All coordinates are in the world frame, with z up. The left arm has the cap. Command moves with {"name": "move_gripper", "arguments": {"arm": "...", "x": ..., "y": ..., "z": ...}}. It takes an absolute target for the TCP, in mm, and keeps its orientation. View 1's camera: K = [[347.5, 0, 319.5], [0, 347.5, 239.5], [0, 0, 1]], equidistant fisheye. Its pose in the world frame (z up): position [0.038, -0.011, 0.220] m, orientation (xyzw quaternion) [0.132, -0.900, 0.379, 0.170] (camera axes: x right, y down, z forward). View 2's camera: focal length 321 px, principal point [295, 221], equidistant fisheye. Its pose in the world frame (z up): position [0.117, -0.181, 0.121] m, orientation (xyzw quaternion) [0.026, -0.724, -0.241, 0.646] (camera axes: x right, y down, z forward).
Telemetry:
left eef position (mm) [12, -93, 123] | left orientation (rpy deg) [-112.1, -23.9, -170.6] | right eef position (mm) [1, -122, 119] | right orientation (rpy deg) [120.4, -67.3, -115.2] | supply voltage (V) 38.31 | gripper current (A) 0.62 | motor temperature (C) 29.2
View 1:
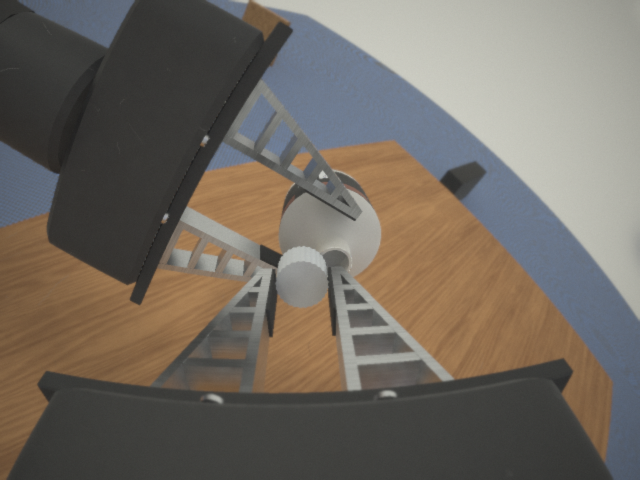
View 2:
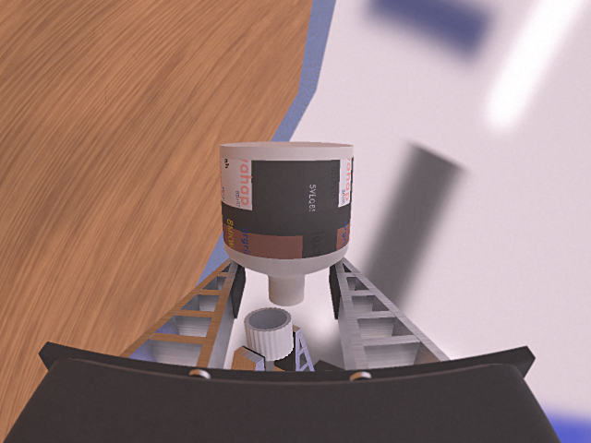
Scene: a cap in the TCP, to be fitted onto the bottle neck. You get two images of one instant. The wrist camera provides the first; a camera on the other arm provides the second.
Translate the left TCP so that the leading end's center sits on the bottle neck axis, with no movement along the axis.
{"name": "move_gripper", "arguments": {"arm": "left", "x": 0, "y": -95, "z": 128}}
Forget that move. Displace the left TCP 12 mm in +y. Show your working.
Now at [12, -93, 123]
Move by [0, 12, 0]
x: 12 + 0 = 12
y: -93 + 12 = -81
z: 123 + 0 = 123
=> {"name": "move_gripper", "arguments": {"arm": "left", "x": 12, "y": -81, "z": 123}}
